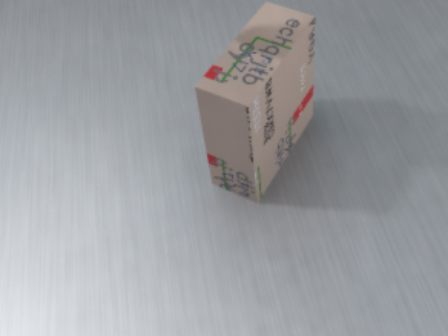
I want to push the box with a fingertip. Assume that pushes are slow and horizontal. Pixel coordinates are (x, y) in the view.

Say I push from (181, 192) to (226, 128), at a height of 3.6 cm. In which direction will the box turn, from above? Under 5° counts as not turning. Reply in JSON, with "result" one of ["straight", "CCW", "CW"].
{"result": "CW"}
